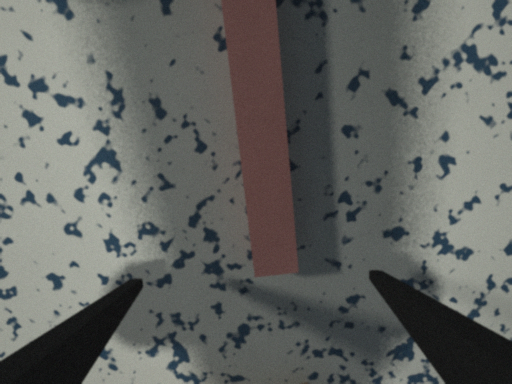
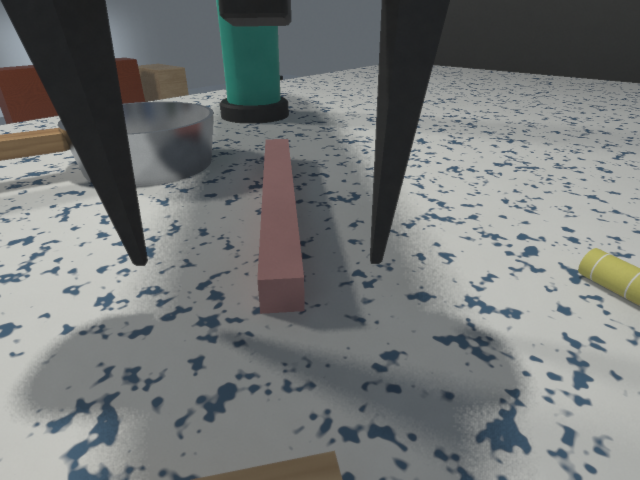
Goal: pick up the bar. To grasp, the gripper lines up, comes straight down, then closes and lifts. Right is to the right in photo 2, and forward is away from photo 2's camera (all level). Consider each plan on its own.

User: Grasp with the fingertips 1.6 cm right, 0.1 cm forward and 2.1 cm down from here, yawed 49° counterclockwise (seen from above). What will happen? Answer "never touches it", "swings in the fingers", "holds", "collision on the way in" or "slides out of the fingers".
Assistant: slides out of the fingers

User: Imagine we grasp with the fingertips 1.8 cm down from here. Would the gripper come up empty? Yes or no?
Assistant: No

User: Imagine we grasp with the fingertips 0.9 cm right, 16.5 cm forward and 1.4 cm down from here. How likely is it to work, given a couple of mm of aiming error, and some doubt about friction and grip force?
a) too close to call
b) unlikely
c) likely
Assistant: c

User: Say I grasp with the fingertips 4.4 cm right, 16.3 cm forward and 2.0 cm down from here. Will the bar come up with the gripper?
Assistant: No.

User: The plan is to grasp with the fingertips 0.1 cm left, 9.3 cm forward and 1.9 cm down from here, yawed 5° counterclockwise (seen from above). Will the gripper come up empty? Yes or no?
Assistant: No

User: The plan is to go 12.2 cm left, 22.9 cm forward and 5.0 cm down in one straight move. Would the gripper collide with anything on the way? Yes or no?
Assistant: Yes

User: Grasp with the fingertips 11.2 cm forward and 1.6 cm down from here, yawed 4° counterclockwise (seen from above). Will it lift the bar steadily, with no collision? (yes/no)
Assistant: yes

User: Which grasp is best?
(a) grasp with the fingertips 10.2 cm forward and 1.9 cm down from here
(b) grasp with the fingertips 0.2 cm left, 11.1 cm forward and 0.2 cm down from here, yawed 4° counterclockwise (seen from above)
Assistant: (a)

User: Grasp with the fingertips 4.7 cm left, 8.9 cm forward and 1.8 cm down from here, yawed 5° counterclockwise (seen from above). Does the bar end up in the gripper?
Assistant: No.

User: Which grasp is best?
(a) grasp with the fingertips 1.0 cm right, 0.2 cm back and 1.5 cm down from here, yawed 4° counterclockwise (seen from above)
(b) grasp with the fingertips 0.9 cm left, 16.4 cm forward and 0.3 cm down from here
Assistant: (a)
